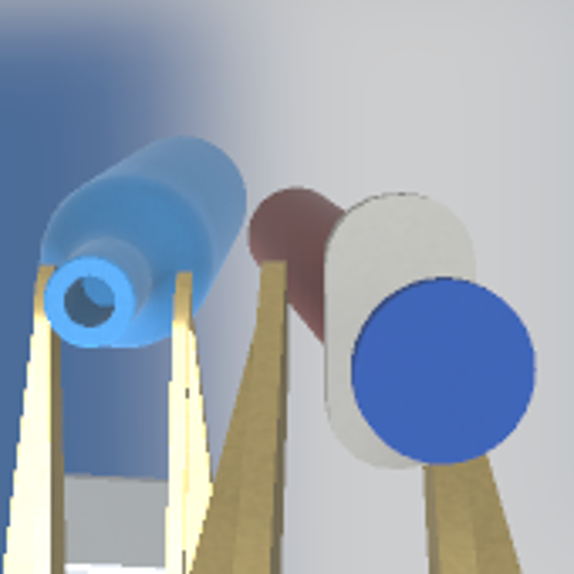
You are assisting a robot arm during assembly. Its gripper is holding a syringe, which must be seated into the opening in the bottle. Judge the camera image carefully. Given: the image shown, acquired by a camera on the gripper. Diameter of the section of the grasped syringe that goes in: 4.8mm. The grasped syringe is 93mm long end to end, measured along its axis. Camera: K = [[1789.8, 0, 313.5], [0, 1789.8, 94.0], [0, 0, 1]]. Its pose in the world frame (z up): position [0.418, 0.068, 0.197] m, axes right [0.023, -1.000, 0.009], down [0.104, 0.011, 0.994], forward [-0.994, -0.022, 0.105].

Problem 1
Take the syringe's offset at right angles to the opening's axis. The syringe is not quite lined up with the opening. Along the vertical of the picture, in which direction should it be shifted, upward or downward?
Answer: Downward
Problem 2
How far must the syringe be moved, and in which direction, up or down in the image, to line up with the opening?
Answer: 14.2 mm down
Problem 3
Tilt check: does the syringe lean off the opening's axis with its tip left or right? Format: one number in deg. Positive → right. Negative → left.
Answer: -10
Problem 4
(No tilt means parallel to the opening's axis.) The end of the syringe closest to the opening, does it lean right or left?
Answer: It leans left.
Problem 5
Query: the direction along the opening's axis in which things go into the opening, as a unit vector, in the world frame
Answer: [-1.00, -0.04, 0.06]
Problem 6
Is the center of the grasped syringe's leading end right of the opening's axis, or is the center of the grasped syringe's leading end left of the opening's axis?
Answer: right
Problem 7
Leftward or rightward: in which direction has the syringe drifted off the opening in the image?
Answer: Rightward
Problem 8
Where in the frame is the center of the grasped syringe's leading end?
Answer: x=272, y=214
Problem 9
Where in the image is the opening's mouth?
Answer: x=89, y=301
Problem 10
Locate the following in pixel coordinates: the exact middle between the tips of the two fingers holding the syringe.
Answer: x=352, y=288
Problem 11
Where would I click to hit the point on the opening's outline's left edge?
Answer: x=63, y=301
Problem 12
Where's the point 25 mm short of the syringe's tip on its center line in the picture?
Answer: x=301, y=241
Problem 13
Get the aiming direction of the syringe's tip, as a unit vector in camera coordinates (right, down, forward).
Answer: [-0.15, -0.05, 0.99]
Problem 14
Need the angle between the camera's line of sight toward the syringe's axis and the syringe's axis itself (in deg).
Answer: 10
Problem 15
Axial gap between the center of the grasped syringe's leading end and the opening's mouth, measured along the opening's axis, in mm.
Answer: Hard to tell when looking along the axis: probably 16 to 41 mm. A side view would settle it.
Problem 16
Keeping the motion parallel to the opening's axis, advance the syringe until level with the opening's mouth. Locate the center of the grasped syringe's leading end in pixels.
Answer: x=279, y=194
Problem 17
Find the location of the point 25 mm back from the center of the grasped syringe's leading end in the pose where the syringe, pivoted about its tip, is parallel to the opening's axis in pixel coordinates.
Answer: x=262, y=240
